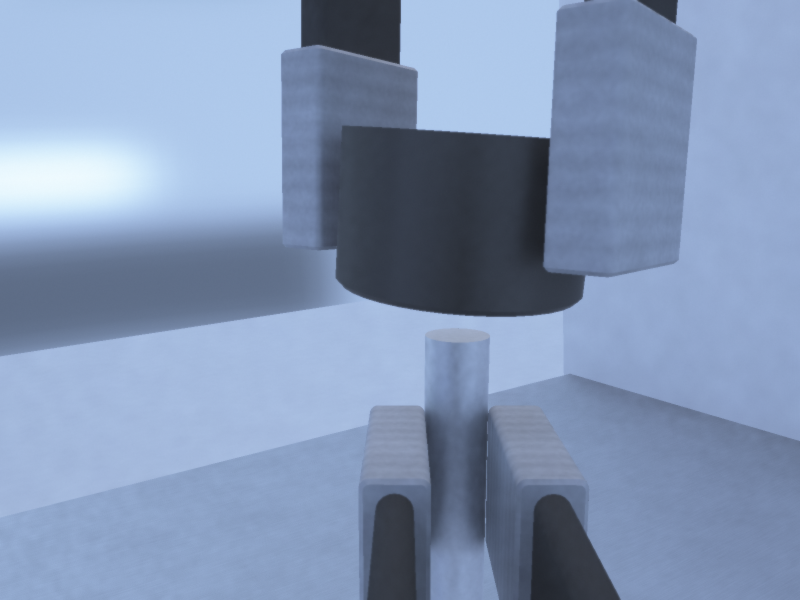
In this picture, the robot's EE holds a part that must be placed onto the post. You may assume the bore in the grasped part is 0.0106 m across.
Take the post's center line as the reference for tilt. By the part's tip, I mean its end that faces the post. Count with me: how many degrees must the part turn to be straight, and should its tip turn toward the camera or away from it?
3 degrees, toward the camera.

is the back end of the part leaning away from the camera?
no

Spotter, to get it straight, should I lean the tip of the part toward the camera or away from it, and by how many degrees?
Toward the camera, 3°

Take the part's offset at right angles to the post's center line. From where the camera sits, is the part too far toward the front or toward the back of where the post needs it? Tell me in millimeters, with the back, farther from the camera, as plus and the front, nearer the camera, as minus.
-4.7 mm

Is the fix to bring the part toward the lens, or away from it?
Away from the lens, 4.7 mm.

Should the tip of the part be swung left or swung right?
It should be swung right.

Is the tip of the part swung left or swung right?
It's swung left.

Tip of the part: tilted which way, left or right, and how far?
4° to the left
